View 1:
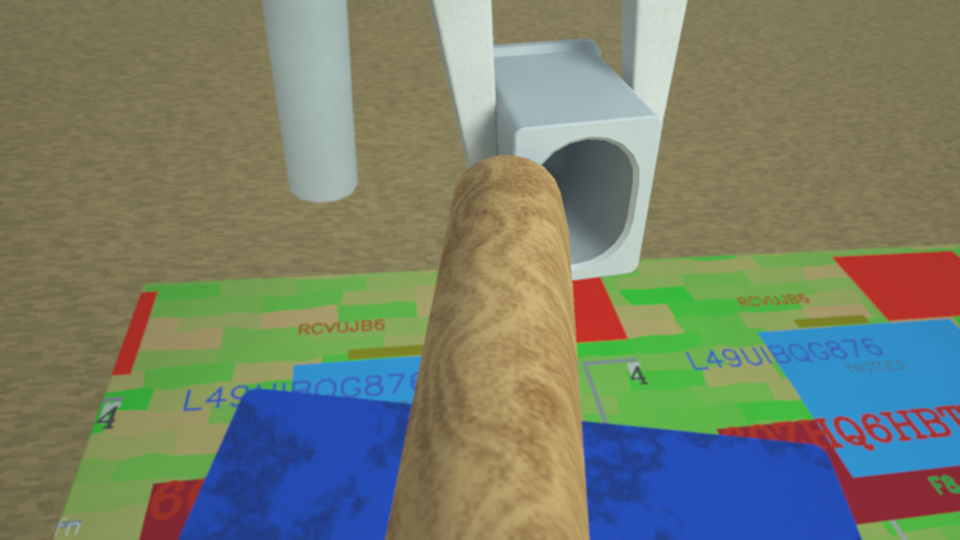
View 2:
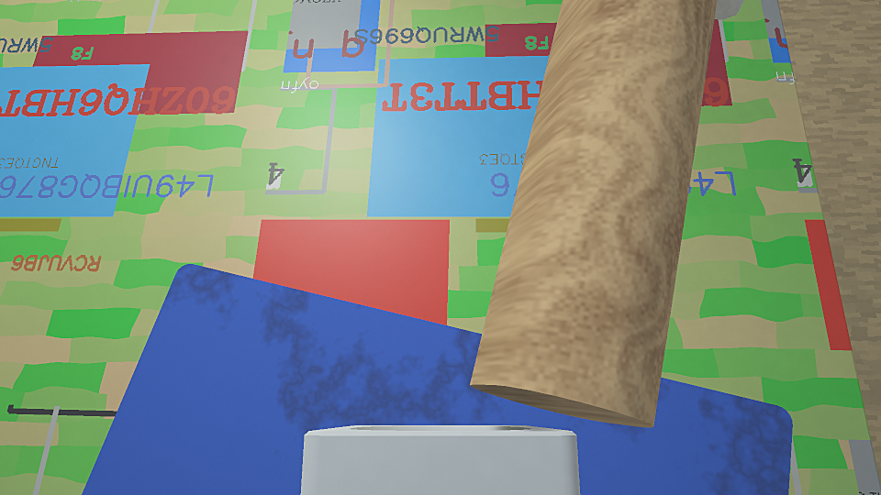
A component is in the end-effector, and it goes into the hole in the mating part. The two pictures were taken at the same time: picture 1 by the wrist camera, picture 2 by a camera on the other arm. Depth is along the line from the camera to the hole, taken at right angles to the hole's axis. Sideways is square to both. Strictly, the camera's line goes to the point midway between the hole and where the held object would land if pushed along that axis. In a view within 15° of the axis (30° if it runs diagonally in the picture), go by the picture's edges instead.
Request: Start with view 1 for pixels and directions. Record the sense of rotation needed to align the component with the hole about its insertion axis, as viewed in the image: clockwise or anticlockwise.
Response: clockwise
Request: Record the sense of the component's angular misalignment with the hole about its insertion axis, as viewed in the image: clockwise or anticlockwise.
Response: anticlockwise
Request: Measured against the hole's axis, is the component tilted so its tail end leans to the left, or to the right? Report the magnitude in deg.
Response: 13.5 deg left
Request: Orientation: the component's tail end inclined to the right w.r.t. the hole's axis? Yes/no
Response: No
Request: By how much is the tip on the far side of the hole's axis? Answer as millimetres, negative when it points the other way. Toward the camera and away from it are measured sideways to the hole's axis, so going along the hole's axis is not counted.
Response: -7.2
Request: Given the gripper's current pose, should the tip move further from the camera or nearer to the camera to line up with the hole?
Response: Further
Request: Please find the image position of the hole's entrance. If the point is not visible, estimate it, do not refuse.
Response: (582, 208)
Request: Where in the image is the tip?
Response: (512, 221)
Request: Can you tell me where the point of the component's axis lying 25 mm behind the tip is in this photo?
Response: (507, 306)
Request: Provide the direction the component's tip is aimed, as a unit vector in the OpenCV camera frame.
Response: [0.07, -0.62, 0.78]
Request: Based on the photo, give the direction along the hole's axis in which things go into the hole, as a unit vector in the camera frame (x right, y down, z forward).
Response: [-0.18, -0.60, 0.78]
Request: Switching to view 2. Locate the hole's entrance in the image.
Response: (440, 427)
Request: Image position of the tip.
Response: (553, 405)
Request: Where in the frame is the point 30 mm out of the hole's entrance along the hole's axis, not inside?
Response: (440, 217)
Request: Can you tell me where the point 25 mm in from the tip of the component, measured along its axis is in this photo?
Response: (587, 235)
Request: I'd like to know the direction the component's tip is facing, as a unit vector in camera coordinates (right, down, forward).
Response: [-0.25, 0.93, -0.28]
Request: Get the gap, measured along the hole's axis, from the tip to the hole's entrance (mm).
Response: 2.9
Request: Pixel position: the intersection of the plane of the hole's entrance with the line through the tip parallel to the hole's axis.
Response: (554, 427)
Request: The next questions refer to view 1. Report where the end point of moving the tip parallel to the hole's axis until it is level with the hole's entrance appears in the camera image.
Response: (508, 213)
